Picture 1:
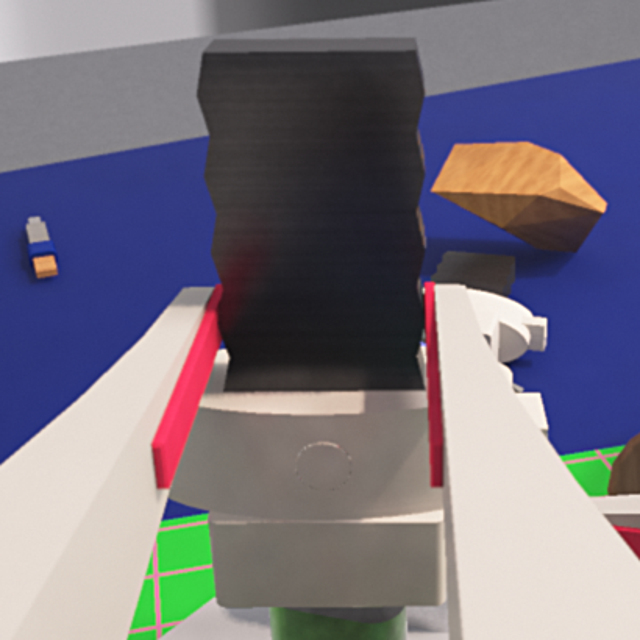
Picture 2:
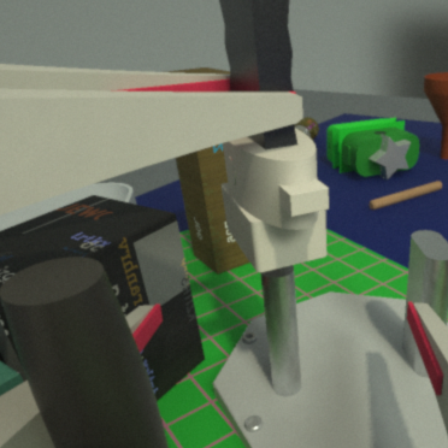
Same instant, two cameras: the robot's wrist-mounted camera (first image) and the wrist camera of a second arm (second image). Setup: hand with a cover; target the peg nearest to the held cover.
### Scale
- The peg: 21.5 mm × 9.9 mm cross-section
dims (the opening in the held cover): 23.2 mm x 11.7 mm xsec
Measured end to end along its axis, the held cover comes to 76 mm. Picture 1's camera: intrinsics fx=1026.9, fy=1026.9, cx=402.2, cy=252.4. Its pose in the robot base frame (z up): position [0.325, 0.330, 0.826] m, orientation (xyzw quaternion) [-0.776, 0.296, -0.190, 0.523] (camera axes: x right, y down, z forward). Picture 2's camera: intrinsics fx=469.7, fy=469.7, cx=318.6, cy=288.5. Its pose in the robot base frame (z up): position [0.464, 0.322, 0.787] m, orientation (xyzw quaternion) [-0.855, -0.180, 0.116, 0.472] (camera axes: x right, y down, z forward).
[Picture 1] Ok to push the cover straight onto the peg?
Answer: Not yet. Roll the cover 15 deg clockwise, as seen from its upper end. Then push it straight on.
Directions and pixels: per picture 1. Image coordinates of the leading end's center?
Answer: (334, 559)
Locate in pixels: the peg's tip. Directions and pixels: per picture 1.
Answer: (336, 593)
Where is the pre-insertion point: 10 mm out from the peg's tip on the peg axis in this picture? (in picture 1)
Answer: (333, 538)
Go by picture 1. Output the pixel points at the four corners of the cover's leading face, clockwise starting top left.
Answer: (237, 516), (441, 515), (445, 607), (214, 609)
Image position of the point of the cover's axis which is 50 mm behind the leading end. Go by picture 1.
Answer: (320, 248)
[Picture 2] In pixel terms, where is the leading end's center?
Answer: (274, 241)
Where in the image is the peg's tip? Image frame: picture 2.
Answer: (275, 260)
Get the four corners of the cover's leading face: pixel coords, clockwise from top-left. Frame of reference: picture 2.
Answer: (226, 228), (287, 215), (328, 256), (257, 274)
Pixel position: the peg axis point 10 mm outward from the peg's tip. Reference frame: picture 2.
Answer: (272, 230)
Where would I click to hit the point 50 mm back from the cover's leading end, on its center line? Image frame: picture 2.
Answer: (256, 55)
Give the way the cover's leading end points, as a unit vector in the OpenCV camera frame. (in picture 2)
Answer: [0.03, 0.85, 0.53]
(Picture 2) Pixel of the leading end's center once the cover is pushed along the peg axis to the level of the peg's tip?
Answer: (275, 259)
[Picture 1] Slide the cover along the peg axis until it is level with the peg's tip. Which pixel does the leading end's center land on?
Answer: (336, 592)
